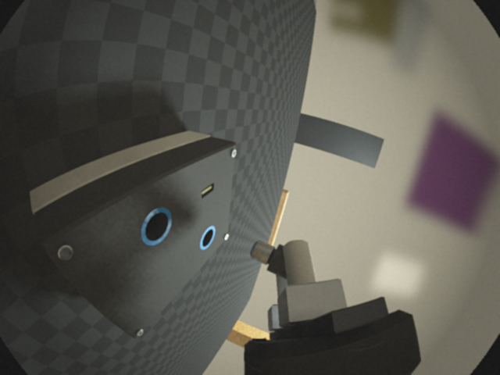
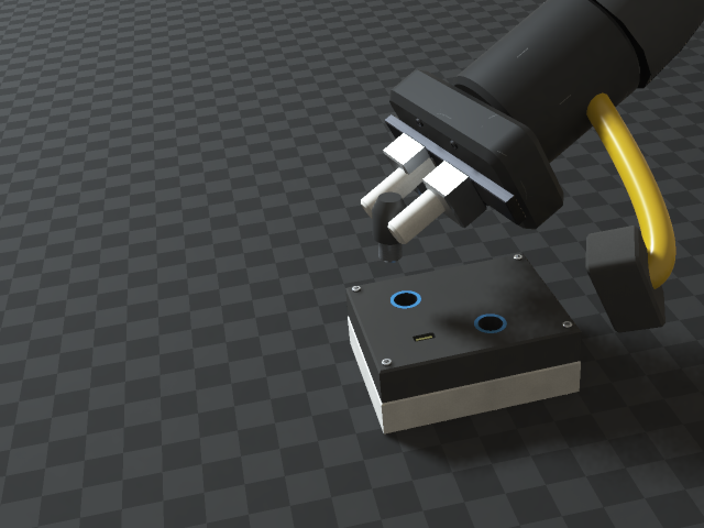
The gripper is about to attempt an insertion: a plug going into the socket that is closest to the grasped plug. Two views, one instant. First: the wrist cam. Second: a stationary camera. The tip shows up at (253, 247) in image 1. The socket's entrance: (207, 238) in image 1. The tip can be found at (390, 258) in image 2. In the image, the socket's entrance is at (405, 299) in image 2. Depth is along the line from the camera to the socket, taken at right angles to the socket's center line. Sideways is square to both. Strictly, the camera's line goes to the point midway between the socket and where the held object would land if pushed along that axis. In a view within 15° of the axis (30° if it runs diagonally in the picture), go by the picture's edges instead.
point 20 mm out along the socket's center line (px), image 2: (403, 269)
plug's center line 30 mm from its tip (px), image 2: (389, 209)
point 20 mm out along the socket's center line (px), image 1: (234, 250)
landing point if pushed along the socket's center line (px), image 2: (393, 303)
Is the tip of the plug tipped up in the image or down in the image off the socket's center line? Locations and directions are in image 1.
up
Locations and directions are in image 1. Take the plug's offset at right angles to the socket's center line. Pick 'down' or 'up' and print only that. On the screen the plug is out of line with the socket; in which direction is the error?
up
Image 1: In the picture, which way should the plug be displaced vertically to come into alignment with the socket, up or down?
Down
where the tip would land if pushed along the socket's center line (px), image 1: (213, 230)
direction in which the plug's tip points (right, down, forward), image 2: [0.03, 0.86, 0.51]
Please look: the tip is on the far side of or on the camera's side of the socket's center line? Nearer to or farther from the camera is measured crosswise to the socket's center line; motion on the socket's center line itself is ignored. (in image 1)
far side
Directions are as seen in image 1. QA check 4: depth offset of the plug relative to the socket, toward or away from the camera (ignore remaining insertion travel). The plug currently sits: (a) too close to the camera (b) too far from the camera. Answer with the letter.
b
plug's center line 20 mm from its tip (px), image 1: (282, 261)
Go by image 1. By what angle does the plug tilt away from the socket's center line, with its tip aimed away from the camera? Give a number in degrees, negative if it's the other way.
1.6
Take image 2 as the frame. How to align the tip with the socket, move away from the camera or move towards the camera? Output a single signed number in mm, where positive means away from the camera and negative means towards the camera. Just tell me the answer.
3.1
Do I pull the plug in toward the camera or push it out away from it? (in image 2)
Push it out away from the camera, 3.1 mm.
